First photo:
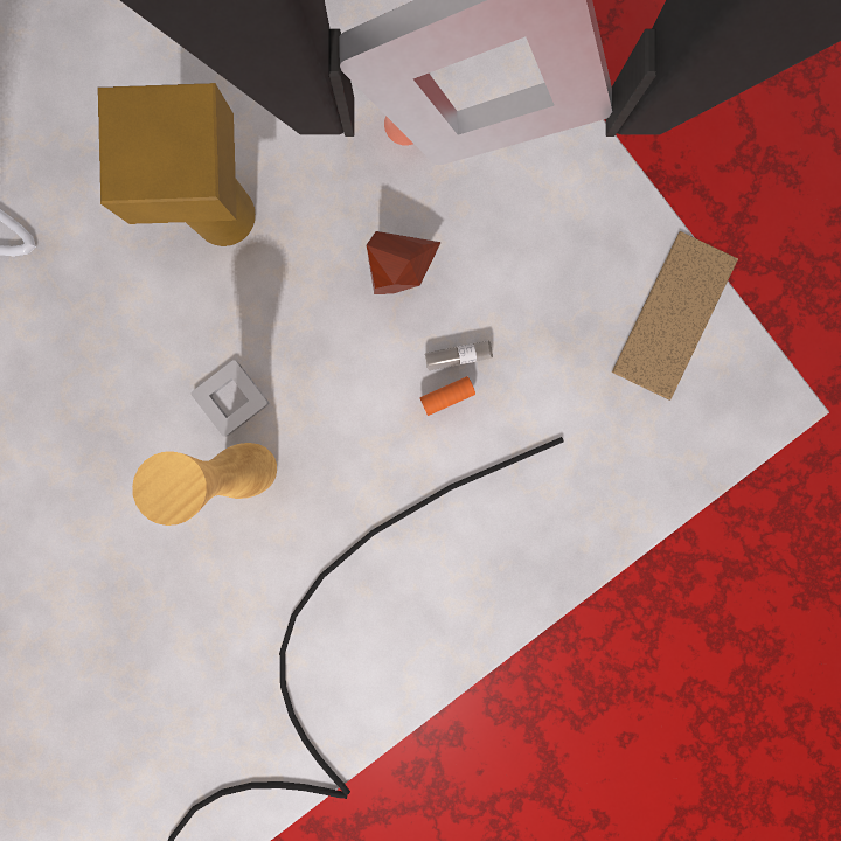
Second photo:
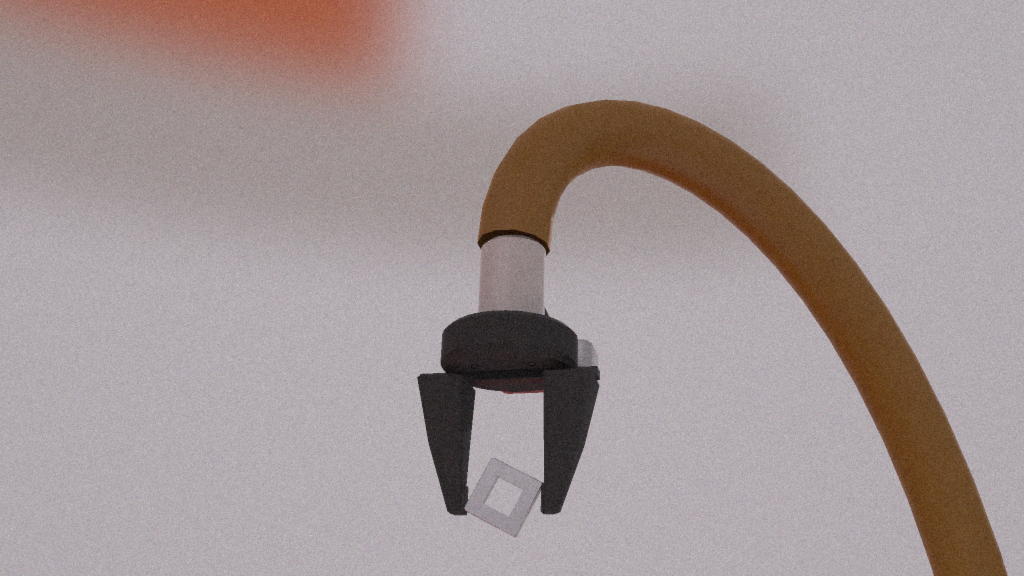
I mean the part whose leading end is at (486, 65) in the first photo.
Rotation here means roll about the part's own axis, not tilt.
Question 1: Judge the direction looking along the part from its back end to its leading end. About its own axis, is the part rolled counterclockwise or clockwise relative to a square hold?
counterclockwise

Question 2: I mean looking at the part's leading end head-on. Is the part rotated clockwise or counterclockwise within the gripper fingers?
clockwise
